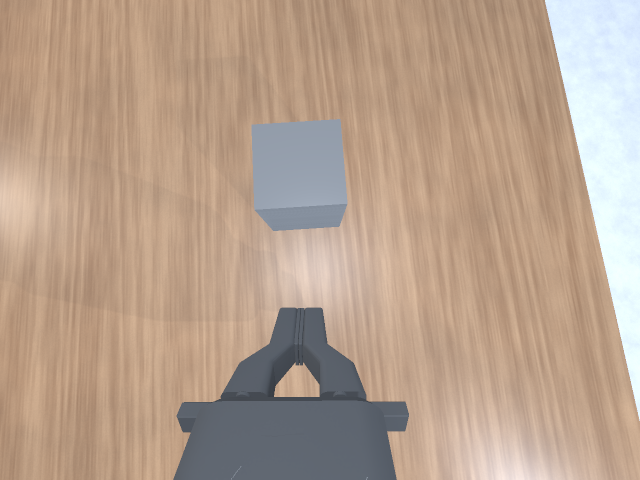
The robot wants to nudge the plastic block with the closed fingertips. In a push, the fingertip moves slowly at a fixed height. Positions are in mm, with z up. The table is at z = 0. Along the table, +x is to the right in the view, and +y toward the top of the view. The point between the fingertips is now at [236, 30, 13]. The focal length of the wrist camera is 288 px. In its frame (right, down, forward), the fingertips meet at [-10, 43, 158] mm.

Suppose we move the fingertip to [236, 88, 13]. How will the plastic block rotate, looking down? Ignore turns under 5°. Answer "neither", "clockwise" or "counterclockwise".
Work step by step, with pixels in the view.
The push goes from [301, 318] to [301, 214].
In the view, it goes mostly up.
The center of mass is at [302, 183]. Projected to the push's height, it's at [303, 191].
The push's line passes through the center of mass.
Pushing up, through the center of mass, slides it with almost no turn.
Answer: neither
